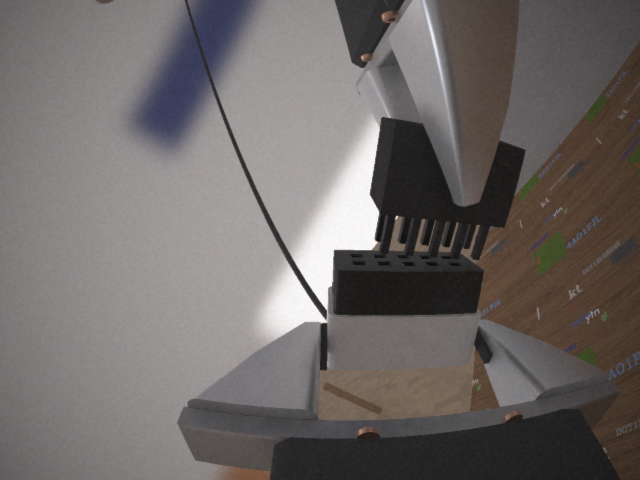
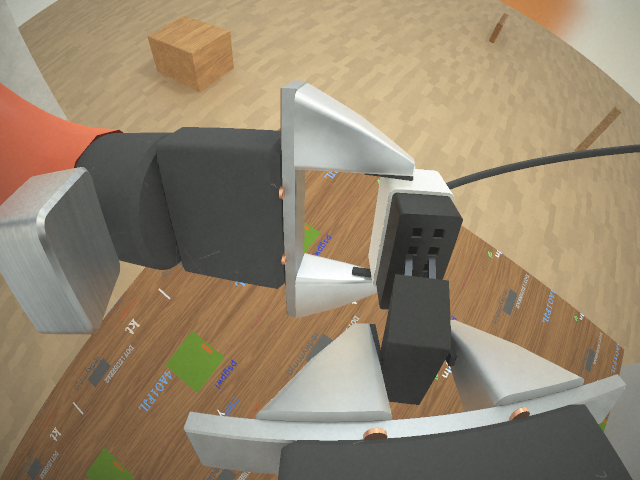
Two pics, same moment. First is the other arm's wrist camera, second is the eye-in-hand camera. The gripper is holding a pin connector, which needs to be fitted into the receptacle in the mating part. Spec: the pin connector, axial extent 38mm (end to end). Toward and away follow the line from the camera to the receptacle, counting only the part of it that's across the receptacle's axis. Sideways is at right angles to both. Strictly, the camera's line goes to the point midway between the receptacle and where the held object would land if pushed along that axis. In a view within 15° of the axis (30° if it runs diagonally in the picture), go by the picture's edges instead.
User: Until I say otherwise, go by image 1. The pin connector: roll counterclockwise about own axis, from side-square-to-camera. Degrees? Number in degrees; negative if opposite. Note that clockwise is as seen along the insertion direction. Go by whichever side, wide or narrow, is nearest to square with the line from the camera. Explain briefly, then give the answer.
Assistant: Across its leading end, its midline runs from x=377, y=245 to x=472, y=252
Square to the camera, that would run from x=377, y=235 to x=477, y=263
So it's rolled about 26° counterclockwise
=> 26

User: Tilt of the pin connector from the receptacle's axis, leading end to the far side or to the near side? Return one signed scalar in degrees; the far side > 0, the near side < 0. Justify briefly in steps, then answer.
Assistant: If it were straight, the pin connector would be seen about 76° from end-on
It's seen about 66° from end-on
Its tail end leans 76 - 66 = 10° to the near side, so its leading end points to the far side
=> 10

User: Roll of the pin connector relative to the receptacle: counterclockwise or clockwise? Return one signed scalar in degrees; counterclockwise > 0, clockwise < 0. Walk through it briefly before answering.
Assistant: Across its leading end, its midline runs from x=377, y=245 to x=472, y=252
Matched to the receptacle, that would run from x=376, y=244 to x=474, y=254
So it's rolled about 4° counterclockwise
=> 4

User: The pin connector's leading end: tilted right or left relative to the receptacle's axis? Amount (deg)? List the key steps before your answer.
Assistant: Leading end at x=427, y=249
20 mm back along its center line: x=442, y=190
If it were straight, that would be at x=433, y=187
The difference has a component of 9.1 px right
At about 3.19 px/mm, that's 9.1 / 3.19 = 2.9 mm
Its tail end leans asin(2.9 / 20) = 8° that way, so its leading end points left
=> left, 8°

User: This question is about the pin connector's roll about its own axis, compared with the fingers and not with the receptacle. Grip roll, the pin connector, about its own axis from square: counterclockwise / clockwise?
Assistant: counterclockwise
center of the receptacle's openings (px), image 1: x=406, y=260
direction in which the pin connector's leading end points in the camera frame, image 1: [-0.11, 0.90, 0.41]
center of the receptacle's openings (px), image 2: x=418, y=267
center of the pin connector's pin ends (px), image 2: x=413, y=287
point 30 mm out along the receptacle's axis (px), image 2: x=437, y=331
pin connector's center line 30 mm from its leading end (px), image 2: x=408, y=356
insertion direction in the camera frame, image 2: [0.01, -0.59, 0.81]
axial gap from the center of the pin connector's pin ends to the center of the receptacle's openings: 4.2 mm
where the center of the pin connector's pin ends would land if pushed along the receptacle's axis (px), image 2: x=410, y=280
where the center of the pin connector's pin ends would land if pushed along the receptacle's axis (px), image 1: x=426, y=261

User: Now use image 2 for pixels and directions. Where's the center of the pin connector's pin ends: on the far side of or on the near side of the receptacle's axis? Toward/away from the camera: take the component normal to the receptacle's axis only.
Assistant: far side
